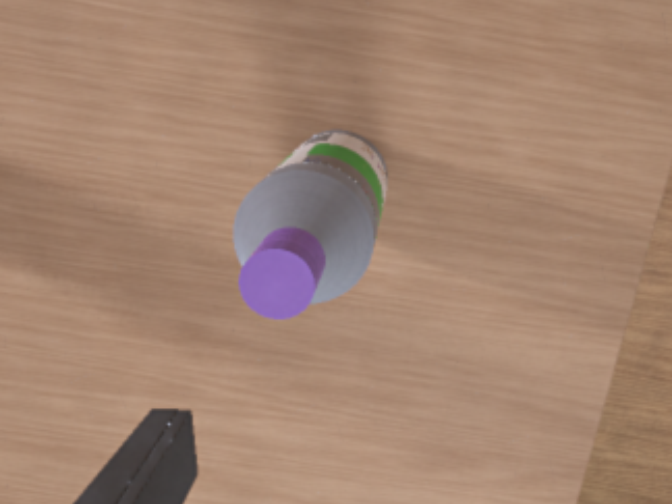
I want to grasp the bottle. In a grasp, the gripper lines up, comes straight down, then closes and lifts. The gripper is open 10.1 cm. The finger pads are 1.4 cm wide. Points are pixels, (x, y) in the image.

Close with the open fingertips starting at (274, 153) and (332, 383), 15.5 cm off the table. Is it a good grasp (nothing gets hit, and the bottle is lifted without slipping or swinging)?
Yes.
